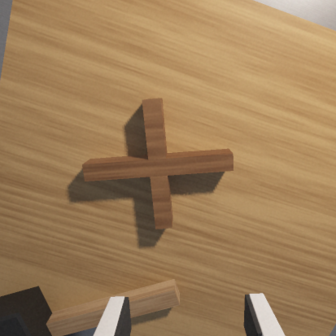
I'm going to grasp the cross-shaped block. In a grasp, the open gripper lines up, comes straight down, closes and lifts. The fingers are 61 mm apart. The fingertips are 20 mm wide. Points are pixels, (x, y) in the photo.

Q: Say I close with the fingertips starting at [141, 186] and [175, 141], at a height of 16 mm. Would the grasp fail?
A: No.
